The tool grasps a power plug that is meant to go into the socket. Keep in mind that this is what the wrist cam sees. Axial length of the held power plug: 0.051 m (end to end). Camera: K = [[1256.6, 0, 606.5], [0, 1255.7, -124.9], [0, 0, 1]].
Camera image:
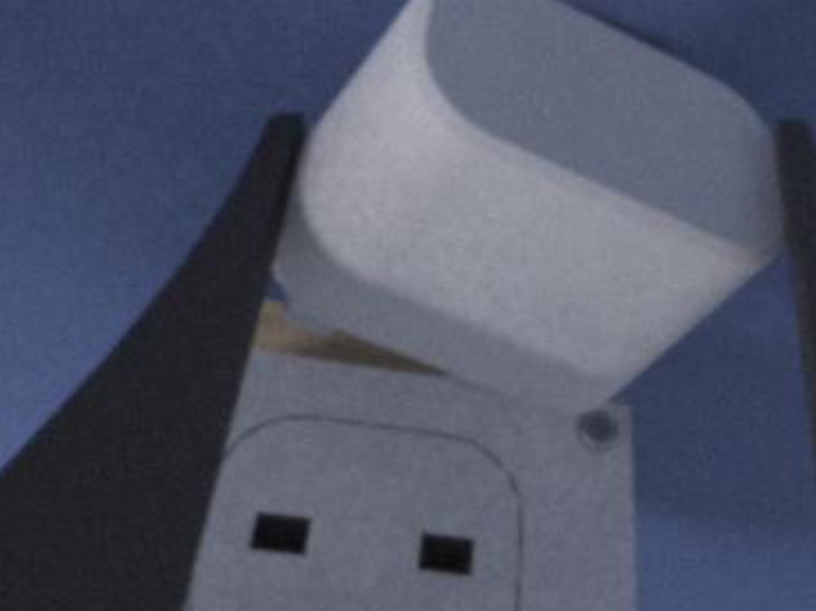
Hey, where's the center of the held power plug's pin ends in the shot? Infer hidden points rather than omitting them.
(387, 346)
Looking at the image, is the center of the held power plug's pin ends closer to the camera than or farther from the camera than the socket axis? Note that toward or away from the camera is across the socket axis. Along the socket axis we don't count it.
farther
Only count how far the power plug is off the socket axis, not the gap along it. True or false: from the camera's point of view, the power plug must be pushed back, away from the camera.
False
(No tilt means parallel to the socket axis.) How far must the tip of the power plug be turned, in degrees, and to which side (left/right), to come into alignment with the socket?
18 degrees, right
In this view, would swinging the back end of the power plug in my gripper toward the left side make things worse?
No
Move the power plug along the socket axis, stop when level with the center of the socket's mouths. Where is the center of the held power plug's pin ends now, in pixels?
(349, 483)
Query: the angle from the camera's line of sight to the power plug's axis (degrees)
39 degrees
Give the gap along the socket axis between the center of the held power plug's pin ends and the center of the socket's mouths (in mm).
31.7 mm
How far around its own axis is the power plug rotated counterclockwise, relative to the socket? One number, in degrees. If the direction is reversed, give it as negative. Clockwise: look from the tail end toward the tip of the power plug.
-1
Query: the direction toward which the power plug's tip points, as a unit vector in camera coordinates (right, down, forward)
[-0.55, 0.68, 0.49]
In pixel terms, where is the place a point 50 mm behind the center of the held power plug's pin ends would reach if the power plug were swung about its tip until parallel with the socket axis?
(468, 55)
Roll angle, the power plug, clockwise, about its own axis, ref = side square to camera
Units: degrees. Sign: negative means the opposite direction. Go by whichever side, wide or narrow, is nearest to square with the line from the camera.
-29
